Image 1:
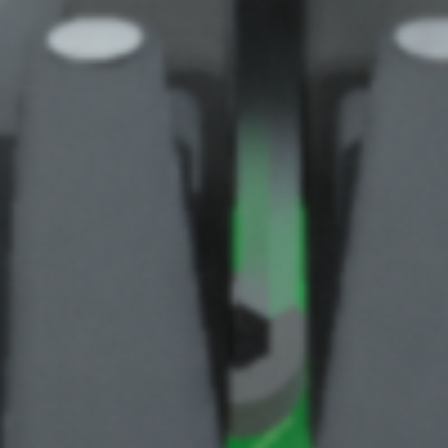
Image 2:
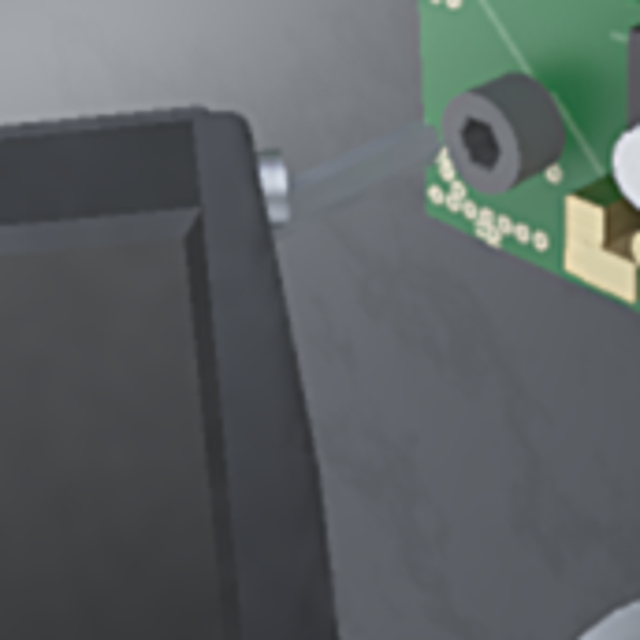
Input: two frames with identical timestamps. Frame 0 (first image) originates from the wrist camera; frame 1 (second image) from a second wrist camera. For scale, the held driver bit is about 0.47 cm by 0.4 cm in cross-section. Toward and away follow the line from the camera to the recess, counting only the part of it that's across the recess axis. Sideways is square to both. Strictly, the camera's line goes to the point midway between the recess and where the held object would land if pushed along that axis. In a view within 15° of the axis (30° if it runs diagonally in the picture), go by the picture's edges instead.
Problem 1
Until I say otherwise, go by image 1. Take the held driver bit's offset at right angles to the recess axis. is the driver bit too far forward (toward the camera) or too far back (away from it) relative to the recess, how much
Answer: too far back, 0.7 mm
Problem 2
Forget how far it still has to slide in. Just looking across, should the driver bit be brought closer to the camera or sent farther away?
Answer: closer
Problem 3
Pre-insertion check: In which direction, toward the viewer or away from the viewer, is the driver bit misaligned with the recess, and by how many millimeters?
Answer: Away from the viewer, 0.7 mm
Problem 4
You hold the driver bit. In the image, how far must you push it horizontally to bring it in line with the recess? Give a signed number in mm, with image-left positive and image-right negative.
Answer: +2.4 mm
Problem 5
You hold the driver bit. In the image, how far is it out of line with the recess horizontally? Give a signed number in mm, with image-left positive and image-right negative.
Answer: -2.4 mm
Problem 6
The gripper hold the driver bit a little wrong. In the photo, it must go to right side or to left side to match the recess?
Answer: Left side
